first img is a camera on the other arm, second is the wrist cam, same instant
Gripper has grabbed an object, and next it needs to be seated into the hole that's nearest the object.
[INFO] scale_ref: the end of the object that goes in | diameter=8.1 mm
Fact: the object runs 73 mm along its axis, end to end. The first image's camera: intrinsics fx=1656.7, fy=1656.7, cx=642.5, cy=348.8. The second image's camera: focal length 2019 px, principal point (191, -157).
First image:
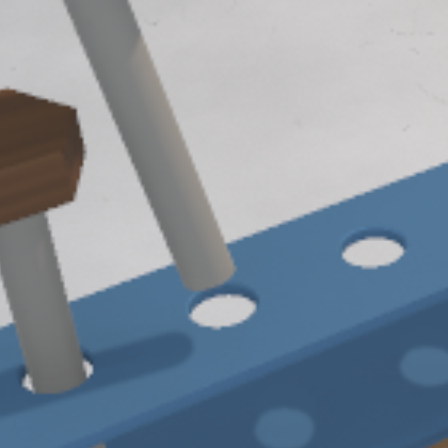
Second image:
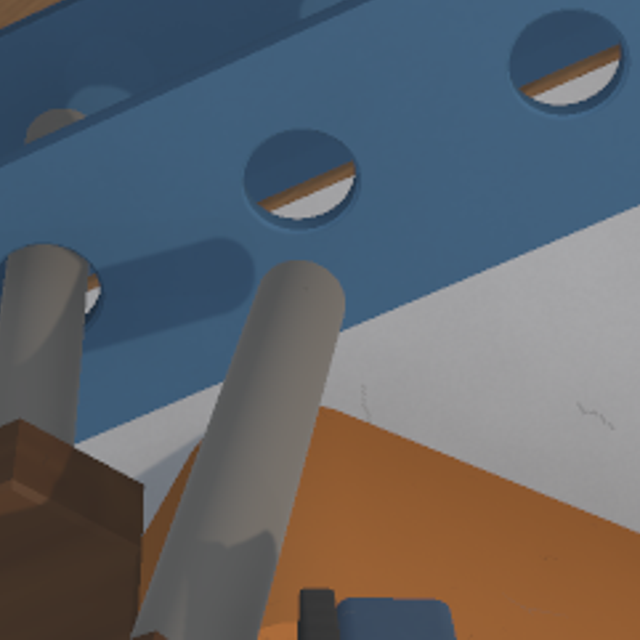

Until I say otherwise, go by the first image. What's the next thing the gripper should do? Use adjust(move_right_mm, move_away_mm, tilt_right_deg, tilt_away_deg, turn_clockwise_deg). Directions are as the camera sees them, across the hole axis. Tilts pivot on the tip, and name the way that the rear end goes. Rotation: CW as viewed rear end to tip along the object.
adjust(1.1, 6.0, 11, -8, 0)
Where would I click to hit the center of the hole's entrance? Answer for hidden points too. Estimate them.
(222, 304)
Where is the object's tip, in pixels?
(209, 275)
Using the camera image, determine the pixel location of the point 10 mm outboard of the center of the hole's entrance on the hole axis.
(213, 254)
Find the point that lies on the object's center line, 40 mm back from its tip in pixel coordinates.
(112, 40)
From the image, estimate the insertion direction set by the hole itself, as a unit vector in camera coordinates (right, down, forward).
[-0.03, 0.76, 0.65]
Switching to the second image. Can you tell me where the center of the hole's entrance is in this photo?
(300, 182)
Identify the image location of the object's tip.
(301, 301)
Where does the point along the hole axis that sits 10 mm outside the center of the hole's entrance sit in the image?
(306, 239)
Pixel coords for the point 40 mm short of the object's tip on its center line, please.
(220, 555)
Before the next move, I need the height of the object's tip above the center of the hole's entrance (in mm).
11 mm
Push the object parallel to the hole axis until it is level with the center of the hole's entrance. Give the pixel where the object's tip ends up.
(295, 238)
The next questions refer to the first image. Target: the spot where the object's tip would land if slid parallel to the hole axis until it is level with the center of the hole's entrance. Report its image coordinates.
(219, 328)
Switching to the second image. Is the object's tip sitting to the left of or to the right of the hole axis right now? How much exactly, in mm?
Left, 1 mm
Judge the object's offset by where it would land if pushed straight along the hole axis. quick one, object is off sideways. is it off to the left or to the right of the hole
to the left
